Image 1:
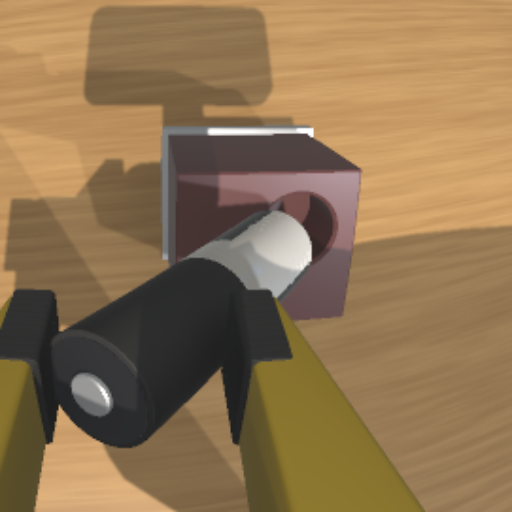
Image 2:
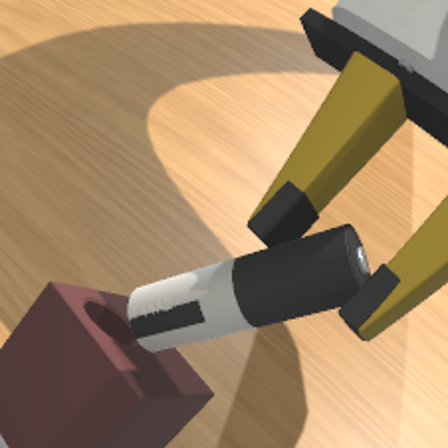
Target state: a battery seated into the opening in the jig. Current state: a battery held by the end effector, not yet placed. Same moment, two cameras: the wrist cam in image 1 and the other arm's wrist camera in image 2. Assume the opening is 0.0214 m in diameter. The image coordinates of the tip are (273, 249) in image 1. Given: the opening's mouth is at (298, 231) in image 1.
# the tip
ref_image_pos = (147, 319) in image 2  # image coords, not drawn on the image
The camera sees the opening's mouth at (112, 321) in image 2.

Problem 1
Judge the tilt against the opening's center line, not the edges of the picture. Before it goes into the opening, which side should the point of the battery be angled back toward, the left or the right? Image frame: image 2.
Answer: It should be angled back toward the right.
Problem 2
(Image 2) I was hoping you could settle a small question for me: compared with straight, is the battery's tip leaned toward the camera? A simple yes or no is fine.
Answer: No
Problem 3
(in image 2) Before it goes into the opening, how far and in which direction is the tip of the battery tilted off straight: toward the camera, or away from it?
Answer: 21° away from the camera
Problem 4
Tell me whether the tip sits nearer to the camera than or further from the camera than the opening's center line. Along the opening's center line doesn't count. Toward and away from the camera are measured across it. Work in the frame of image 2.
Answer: Nearer
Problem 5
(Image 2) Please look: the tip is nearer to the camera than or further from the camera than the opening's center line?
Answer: Nearer
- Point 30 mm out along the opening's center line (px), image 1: (333, 280)
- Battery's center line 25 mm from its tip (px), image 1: (230, 286)
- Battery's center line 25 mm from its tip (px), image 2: (215, 301)
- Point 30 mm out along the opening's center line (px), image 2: (168, 251)
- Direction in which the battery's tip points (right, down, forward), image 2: [-0.77, 0.23, 0.60]
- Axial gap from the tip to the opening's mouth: 9.4 mm
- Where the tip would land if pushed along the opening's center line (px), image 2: (129, 340)
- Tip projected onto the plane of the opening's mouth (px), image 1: (265, 235)
